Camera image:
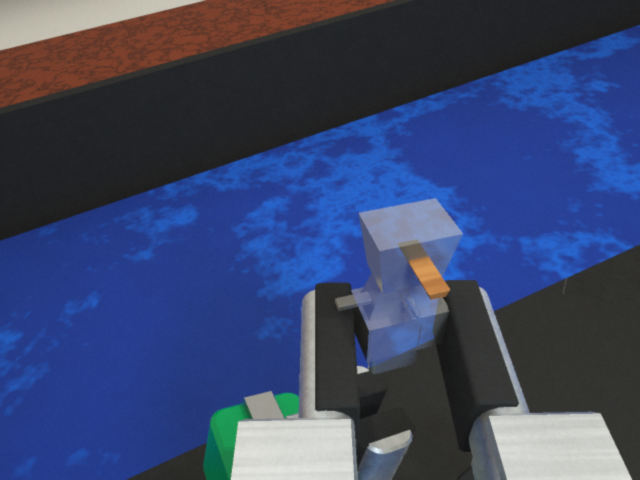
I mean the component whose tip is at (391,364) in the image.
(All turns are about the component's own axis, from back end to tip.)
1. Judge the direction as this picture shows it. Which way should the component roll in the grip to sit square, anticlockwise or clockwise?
clockwise
